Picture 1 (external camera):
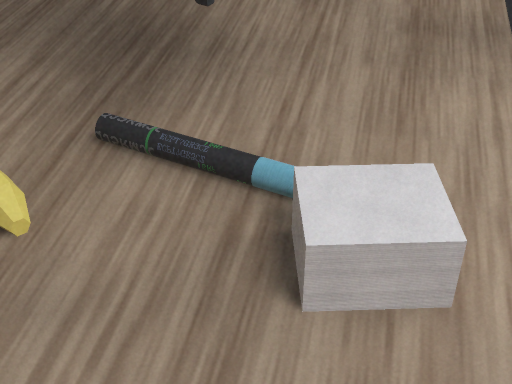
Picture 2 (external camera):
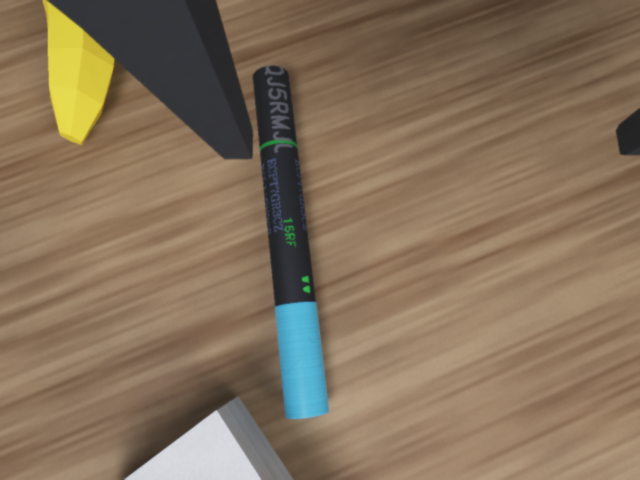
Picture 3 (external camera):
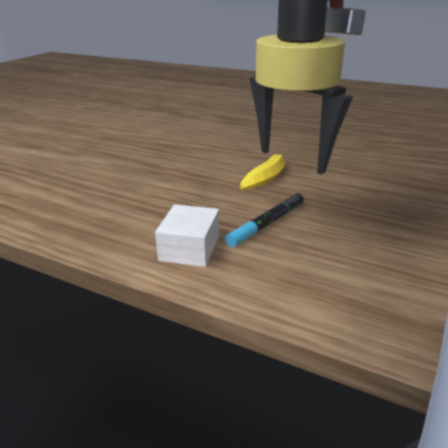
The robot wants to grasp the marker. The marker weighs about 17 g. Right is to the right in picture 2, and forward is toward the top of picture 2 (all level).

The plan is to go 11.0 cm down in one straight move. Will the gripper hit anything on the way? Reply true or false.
true
